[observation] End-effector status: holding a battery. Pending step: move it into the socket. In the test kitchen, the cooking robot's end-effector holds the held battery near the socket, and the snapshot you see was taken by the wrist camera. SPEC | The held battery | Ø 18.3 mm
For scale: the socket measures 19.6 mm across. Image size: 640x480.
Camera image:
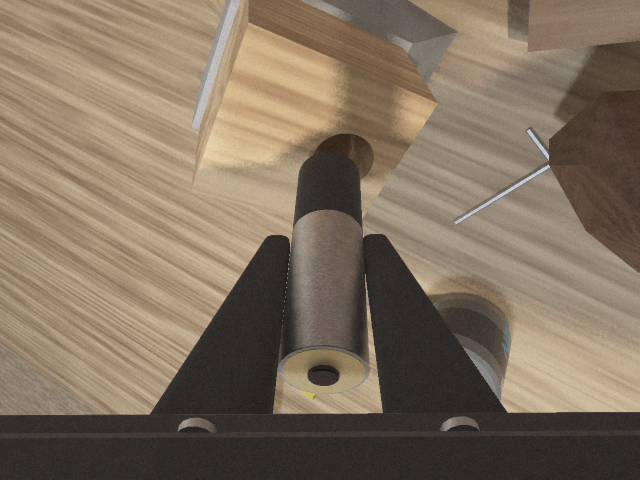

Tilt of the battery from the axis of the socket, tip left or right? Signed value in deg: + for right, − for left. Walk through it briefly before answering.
Tip at (329, 177)
50 mm back along its center line: (325, 311)
If it were straight, that would be at (358, 309)
The difference has a component of 32.9 px left
At about 4.52 px/mm, that's 32.9 / 4.52 = 7.3 mm
Its tail end leans asin(7.3 / 50) = 8° that way, so its tip points right
Answer: +8

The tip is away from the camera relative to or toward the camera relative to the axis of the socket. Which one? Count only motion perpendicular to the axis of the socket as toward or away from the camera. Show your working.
Tip at (329, 177), socket at (342, 161)
Gap along the axis ≈ 8.1 mm
Pushed straight in, it lands at (325, 161)
Its miss has a component of 3.5 px toward the camera
Scale that way ≈ 2.68 px/mm
Offset = 3.5 / 2.68 = 1.3 mm
Answer: toward
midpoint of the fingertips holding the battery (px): (326, 244)
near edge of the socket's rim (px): (336, 134)
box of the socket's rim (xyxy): [311, 133, 373, 186]
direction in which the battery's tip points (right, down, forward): [0.03, -0.69, 0.72]
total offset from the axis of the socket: 5.4 mm
